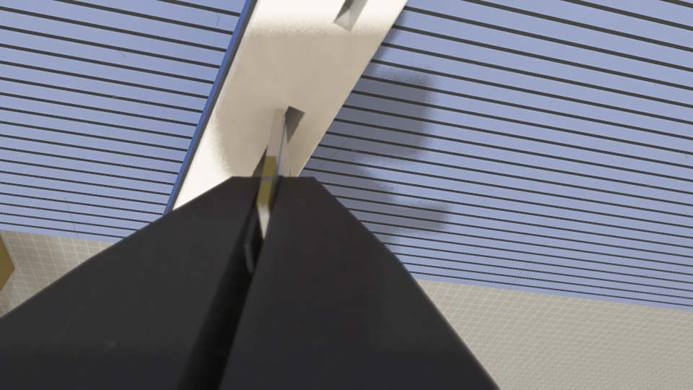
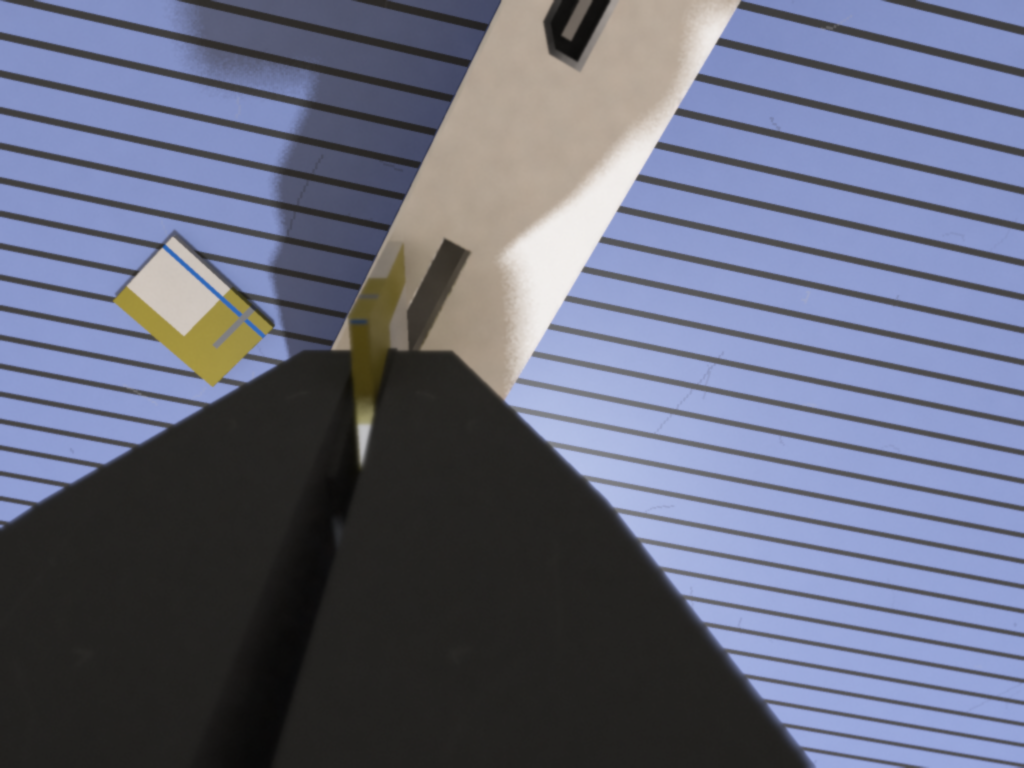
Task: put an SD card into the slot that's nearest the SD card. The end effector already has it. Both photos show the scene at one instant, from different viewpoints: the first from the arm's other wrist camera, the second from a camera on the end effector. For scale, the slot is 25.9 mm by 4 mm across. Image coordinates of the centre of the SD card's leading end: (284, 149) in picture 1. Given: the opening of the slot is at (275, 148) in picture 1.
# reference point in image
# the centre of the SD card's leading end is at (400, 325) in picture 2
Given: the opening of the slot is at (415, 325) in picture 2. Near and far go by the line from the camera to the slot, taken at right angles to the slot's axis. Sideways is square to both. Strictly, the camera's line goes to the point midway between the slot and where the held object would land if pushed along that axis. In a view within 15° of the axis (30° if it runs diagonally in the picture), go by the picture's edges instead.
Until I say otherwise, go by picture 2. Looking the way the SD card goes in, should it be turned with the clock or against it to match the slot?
With it
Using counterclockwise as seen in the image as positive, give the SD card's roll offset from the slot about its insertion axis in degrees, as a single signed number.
28
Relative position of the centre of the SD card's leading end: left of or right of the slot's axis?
left
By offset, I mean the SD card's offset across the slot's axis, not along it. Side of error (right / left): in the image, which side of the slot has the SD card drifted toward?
Left
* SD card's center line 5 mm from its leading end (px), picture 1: (282, 161)
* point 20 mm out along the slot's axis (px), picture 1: (267, 204)
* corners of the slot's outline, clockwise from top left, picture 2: (444, 238), (470, 252), (389, 405), (364, 393)
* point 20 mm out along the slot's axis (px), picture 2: (397, 379)
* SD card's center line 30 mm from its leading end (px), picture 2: (368, 417)
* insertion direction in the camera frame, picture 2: [0.00, -0.39, 0.92]
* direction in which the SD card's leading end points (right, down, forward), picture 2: [-0.01, -0.40, 0.92]
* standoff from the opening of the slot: 0.2 mm
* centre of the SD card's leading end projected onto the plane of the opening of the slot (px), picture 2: (400, 324)
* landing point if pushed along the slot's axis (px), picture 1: (284, 148)
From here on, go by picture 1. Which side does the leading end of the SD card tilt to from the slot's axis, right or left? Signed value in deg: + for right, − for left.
1
